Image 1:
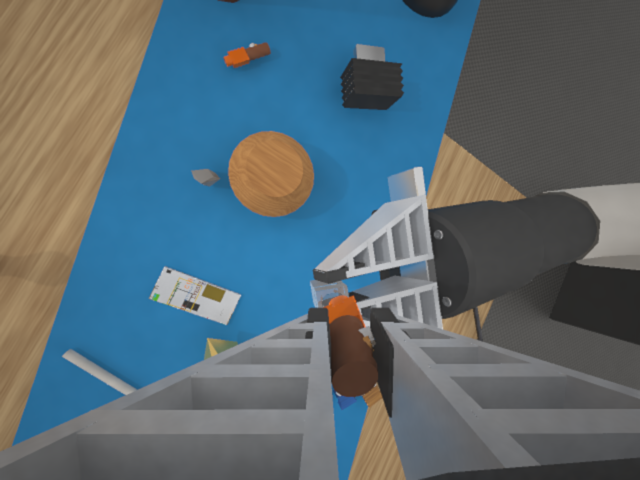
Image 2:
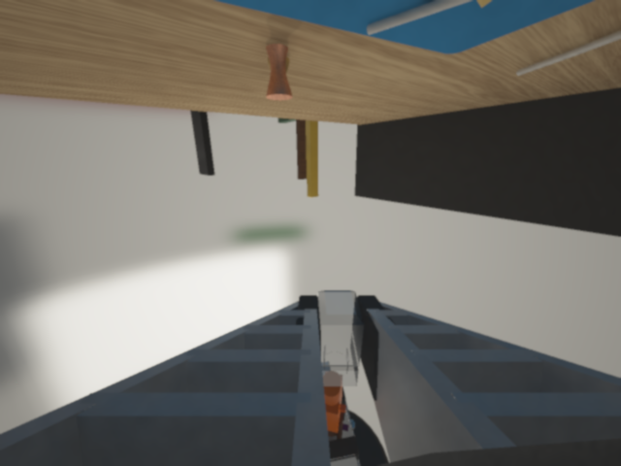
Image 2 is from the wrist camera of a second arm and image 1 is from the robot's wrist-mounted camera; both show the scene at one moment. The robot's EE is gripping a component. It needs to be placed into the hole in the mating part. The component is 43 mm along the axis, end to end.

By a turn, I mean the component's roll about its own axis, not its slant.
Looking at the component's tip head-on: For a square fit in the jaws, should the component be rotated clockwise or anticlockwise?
anticlockwise

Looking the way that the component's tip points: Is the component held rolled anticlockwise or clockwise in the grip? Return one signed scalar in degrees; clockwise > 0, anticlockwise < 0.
-21.6

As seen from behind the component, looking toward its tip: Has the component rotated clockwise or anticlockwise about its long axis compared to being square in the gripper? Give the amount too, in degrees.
21.6 deg anticlockwise
